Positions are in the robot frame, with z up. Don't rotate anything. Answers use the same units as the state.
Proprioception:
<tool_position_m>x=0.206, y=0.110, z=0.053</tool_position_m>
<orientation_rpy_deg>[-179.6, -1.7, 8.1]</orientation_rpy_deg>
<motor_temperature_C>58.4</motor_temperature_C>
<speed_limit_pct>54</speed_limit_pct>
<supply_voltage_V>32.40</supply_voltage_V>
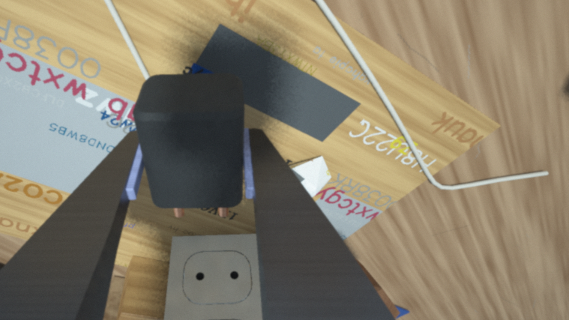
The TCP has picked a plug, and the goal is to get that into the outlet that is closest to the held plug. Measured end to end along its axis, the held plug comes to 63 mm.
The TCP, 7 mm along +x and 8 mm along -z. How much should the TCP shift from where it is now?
x=0.007, y=0.000, z=-0.008
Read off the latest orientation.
[-179.6, -1.7, 8.1]
